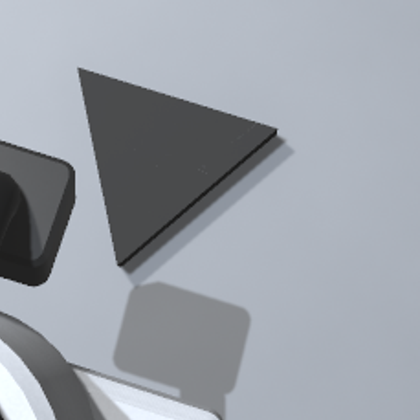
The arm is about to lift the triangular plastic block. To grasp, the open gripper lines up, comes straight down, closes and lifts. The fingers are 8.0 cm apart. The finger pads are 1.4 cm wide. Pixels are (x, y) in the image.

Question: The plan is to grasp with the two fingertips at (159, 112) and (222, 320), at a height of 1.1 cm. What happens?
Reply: A finger hits the triangular plastic block on the way in.
